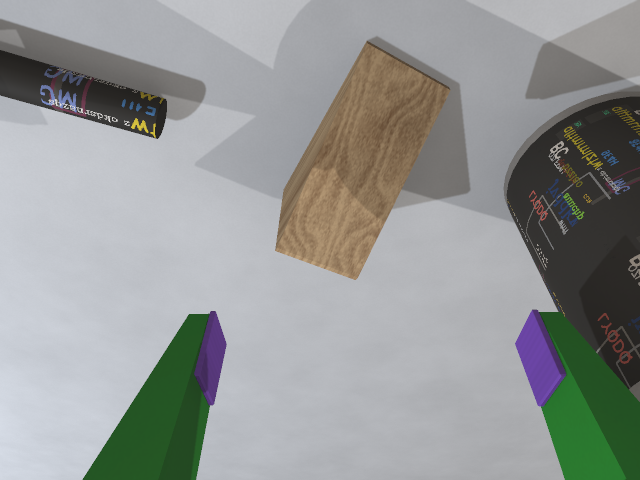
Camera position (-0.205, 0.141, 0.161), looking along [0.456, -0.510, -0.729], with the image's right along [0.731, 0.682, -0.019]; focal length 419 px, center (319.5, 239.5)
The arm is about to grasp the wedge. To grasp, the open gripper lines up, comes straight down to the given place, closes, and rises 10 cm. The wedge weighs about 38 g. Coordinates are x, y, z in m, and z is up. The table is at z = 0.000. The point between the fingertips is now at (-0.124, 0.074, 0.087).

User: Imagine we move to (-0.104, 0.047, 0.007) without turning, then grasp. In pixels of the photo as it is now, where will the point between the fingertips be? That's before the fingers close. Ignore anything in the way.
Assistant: (344, 230)

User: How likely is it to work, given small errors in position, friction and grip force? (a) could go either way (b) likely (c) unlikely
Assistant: c

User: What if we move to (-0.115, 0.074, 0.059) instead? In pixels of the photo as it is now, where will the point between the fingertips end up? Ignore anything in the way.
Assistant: (382, 272)

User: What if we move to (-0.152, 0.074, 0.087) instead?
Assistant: (299, 283)

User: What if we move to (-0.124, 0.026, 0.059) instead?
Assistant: (278, 317)

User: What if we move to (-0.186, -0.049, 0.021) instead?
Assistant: (91, 267)

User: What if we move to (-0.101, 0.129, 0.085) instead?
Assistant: (587, 267)

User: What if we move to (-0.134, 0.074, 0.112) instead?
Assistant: (349, 396)

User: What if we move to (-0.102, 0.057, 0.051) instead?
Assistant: (368, 290)
